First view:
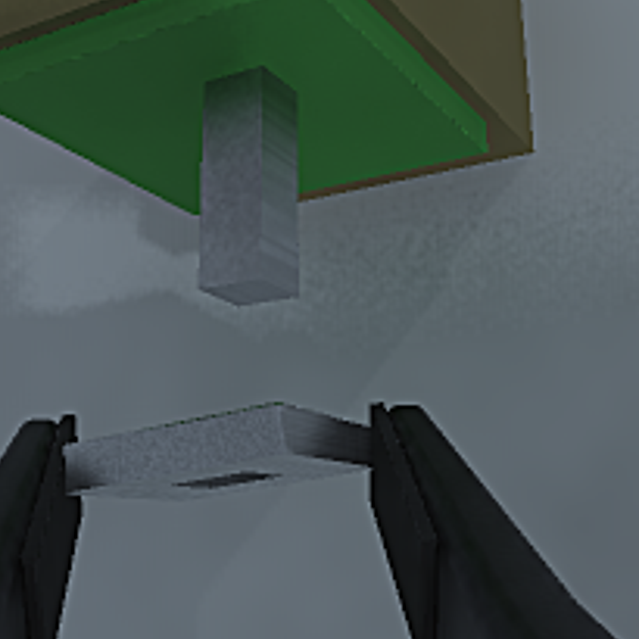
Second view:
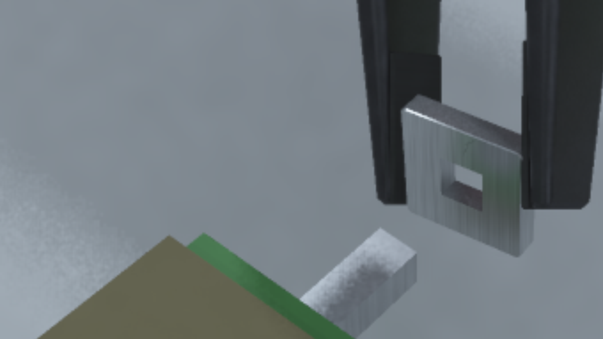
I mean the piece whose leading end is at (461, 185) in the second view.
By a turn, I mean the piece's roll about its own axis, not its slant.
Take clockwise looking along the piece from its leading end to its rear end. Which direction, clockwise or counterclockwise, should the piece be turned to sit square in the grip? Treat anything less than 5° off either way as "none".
Counterclockwise
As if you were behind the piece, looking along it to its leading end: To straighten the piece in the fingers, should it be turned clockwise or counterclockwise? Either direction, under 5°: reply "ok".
Clockwise
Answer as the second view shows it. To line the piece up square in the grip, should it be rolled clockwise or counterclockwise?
Counterclockwise
